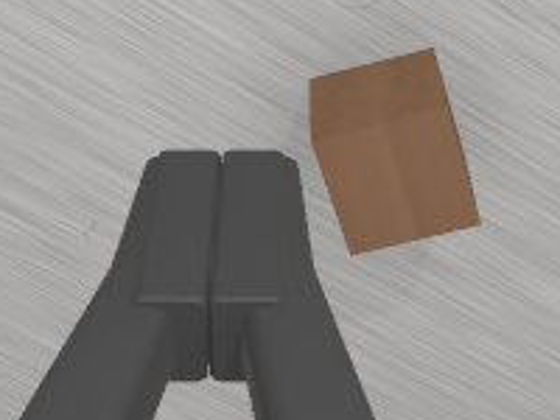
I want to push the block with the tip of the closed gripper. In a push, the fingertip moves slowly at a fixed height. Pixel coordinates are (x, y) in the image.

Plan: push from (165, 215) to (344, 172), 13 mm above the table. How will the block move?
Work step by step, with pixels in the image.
In the image, it goes mostly right.
The center of mass is at (392, 149). Projected to the push's height, it's at (394, 160).
The push's line passes through the center of mass.
Pushing right, through the center of mass, slides it with almost no turn.
Answer: It slides along with almost no turn.
